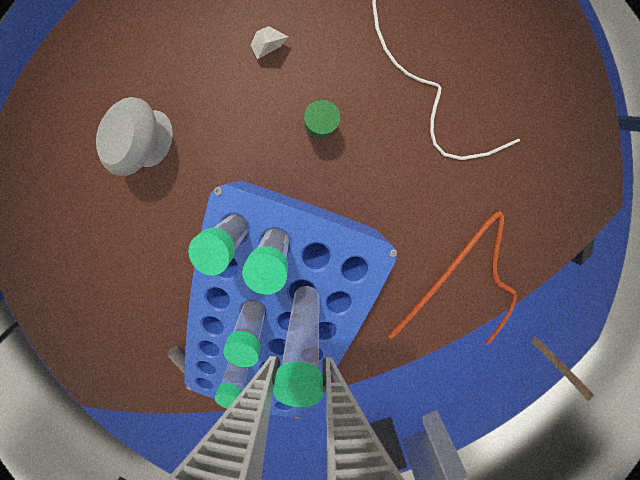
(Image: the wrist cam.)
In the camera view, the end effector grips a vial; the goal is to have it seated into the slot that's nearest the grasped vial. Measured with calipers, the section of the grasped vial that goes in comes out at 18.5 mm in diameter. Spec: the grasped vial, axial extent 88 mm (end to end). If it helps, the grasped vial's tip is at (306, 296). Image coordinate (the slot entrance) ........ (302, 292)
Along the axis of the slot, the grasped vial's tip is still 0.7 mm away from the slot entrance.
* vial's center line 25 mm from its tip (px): (304, 315)
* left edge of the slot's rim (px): (288, 292)
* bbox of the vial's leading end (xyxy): [295, 286, 318, 305]
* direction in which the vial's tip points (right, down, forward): [0.00, -0.31, 0.95]
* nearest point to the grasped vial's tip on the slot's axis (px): (302, 293)
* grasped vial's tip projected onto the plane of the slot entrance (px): (306, 295)
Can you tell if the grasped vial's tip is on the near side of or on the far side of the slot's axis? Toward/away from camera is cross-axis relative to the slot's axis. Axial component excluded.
far side
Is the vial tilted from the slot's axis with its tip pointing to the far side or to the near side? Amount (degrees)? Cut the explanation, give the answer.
0 deg
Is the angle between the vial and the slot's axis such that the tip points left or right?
right
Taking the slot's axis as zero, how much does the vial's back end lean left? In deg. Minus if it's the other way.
4
